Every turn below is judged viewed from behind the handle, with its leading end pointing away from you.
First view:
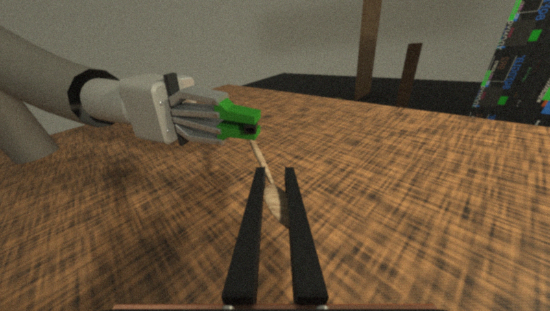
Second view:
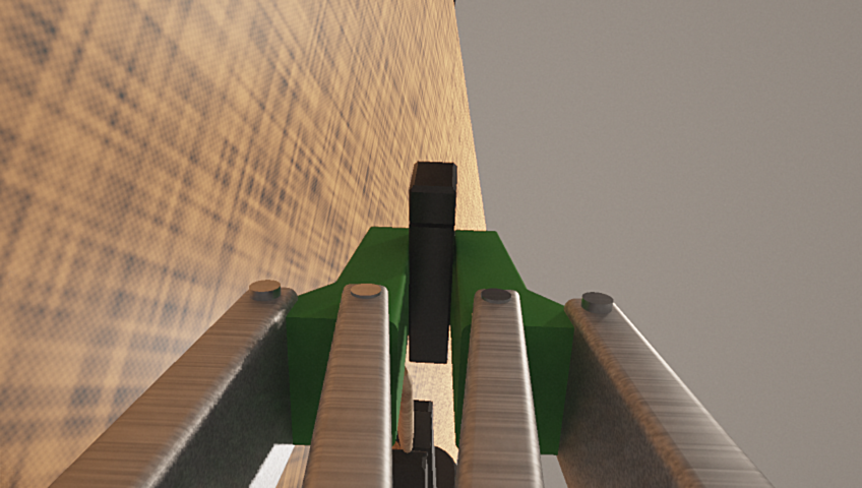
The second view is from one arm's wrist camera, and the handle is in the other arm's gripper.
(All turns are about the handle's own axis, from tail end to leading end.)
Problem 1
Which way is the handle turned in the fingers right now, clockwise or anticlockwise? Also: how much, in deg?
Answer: 32.2° clockwise

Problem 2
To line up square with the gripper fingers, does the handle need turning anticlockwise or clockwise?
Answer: anticlockwise
